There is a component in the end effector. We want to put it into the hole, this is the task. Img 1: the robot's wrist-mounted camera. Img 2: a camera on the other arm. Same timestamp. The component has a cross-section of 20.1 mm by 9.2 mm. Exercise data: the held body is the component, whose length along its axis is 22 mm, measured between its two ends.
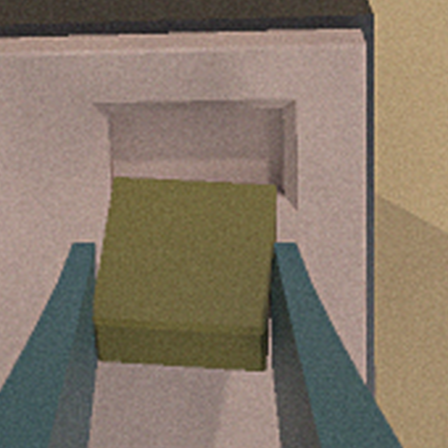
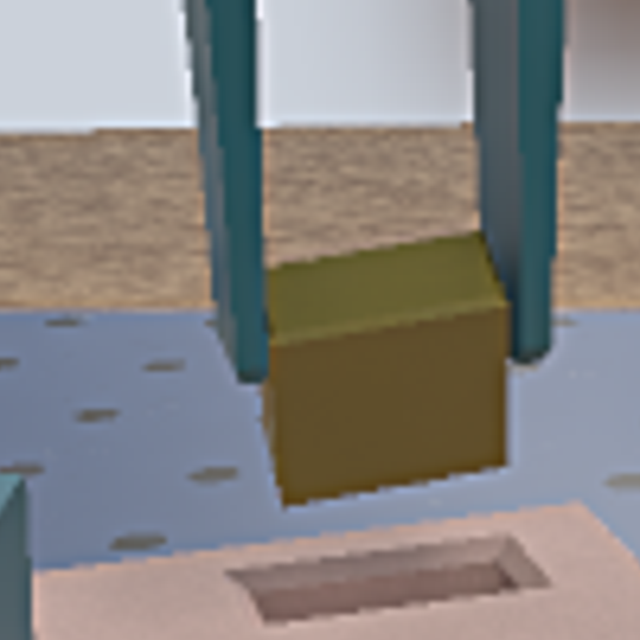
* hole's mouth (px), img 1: (195, 158)
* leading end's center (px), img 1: (196, 199)
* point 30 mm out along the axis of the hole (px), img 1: (189, 241)
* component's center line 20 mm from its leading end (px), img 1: (180, 336)
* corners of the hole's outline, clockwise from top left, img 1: (106, 116), (282, 111), (284, 200), (110, 204)
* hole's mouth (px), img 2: (386, 578)
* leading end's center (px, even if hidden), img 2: (386, 453)
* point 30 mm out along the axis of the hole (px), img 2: (364, 250)
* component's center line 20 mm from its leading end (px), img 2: (378, 295)
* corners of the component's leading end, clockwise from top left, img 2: (273, 439), (479, 403), (499, 467), (288, 506)
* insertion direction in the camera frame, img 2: [0.06, 0.98, 0.18]
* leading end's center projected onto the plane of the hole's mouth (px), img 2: (394, 583)
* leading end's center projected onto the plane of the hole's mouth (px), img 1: (199, 169)

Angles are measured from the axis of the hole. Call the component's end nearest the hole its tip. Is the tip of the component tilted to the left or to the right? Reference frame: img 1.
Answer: The tip is tilted to the right.

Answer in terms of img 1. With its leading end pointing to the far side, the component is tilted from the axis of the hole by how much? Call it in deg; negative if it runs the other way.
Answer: -33.0

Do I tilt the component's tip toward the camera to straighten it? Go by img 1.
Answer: No.

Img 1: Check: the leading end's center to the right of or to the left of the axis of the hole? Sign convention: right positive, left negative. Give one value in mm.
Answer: 1

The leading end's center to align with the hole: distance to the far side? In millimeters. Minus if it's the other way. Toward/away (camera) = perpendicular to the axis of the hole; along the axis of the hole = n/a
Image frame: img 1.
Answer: -2

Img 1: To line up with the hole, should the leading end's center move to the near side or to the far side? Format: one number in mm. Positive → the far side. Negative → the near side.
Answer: -2

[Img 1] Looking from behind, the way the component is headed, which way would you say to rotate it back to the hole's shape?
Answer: Counterclockwise.
